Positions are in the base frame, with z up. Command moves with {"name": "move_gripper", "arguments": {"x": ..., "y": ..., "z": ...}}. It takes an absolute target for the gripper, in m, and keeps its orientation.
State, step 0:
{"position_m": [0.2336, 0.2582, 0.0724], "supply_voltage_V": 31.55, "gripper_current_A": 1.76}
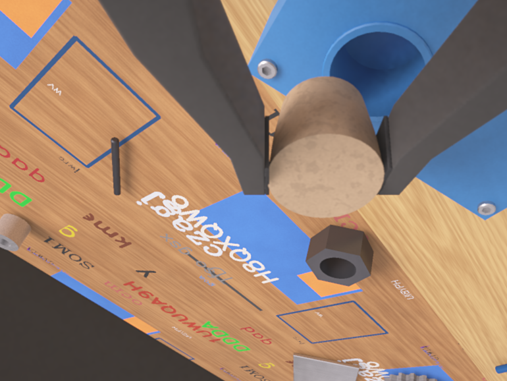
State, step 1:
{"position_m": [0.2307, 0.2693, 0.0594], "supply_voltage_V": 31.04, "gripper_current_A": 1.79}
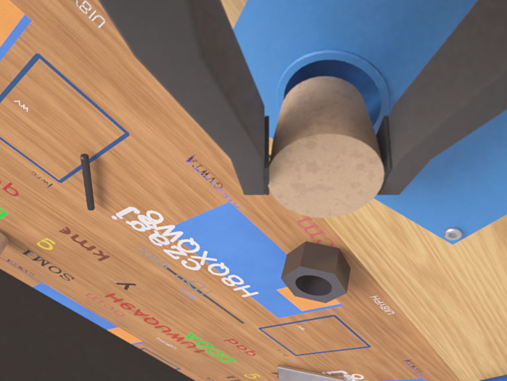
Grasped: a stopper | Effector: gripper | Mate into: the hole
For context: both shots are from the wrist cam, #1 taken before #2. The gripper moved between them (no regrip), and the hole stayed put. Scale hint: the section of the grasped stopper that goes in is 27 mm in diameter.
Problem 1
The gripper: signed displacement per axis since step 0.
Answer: [-0.0029, 0.0111, -0.0130]

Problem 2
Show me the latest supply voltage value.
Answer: 31.04 V

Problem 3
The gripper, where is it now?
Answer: [0.2307, 0.2693, 0.0594]

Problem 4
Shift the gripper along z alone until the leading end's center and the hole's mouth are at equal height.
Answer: {"name": "move_gripper", "arguments": {"x": 0.2307, "y": 0.2693, "z": 0.0548}}
